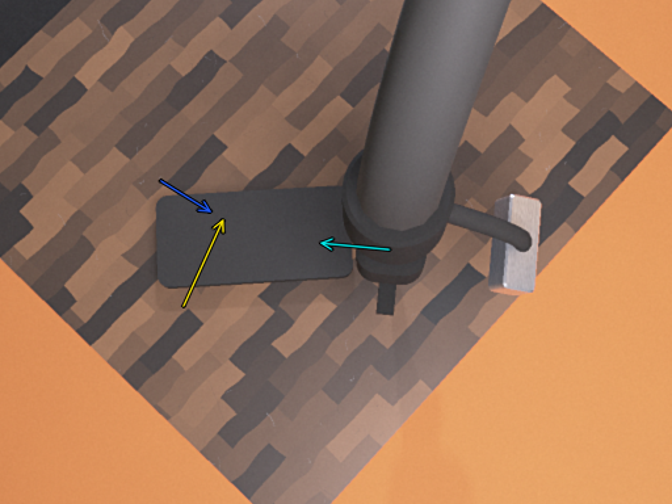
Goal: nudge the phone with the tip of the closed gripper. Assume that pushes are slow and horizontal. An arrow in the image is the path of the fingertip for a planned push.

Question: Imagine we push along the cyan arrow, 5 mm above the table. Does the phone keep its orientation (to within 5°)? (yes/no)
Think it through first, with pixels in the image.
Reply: The push goes from [389, 249] to [321, 243].
In the image, it goes mostly left.
The center of mass is at [254, 236].
The push's line passes through the center of mass.
Pushing left, through the center of mass, slides it with almost no turn.
Answer: yes
